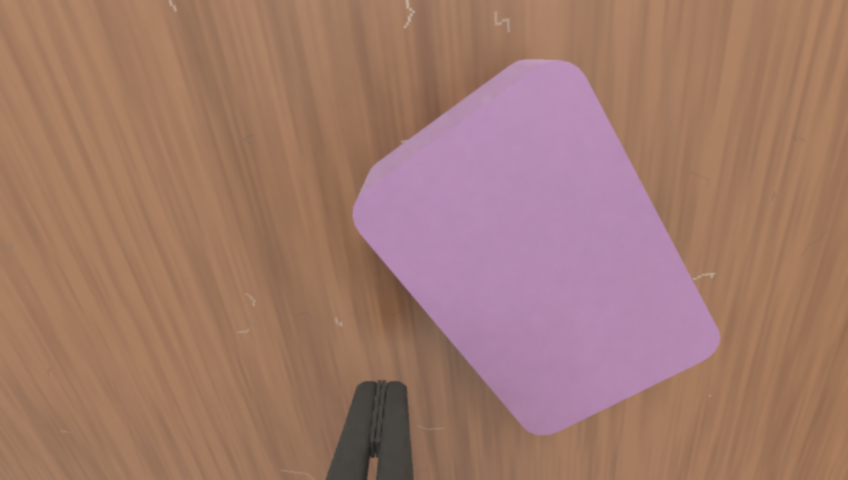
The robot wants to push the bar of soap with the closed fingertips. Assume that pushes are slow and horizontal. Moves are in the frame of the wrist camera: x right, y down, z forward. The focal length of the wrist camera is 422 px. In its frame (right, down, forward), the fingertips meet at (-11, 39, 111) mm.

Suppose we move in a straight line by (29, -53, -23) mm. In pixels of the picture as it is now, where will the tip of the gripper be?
(511, 171)

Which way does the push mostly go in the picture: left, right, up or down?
up

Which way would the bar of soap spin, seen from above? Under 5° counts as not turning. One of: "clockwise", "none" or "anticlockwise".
clockwise
